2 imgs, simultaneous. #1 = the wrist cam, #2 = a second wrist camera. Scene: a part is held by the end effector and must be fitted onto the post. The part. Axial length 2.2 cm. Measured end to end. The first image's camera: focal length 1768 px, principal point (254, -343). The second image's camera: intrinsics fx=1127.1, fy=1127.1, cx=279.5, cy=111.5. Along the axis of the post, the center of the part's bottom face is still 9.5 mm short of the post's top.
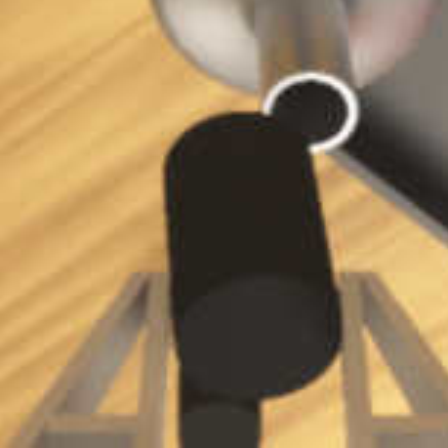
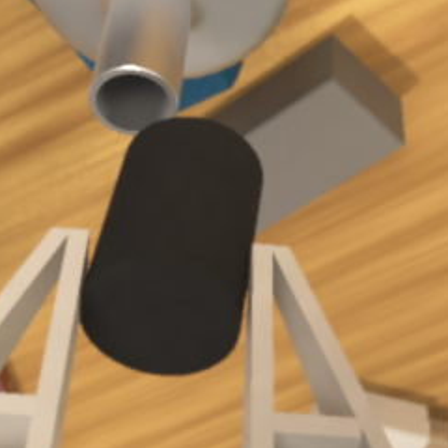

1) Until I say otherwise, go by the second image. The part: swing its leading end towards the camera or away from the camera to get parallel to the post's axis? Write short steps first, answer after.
If it were straight, the part would be seen about 43° from end-on
It's seen about 40° from end-on
Its back end leans 43 - 40 = 3° towards the camera, so its leading end points away from the camera
Answer: Towards
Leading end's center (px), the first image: (237, 168)
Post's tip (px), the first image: (309, 113)
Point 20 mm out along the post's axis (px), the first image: (321, 243)
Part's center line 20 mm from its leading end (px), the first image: (257, 325)
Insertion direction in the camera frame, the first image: [-0.03, -0.37, 0.93]
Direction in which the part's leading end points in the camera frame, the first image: [-0.10, -0.43, 0.90]
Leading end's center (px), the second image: (193, 171)
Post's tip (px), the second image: (133, 103)
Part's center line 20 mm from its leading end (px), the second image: (162, 306)
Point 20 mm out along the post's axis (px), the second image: (108, 232)
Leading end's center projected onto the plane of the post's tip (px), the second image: (200, 114)
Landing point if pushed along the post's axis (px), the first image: (236, 110)
